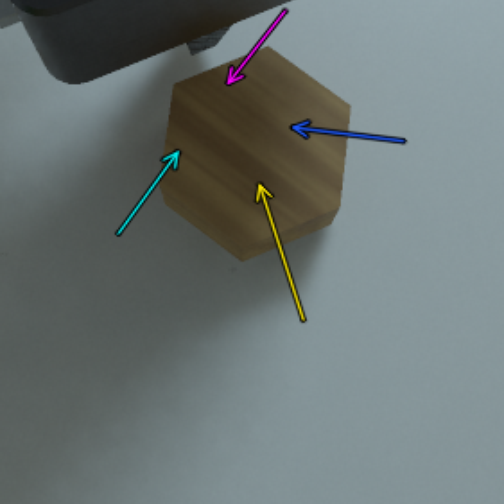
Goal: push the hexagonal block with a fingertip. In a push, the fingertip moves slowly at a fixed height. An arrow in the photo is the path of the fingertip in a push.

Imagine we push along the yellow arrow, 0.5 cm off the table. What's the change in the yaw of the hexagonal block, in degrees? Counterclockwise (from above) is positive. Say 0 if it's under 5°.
0
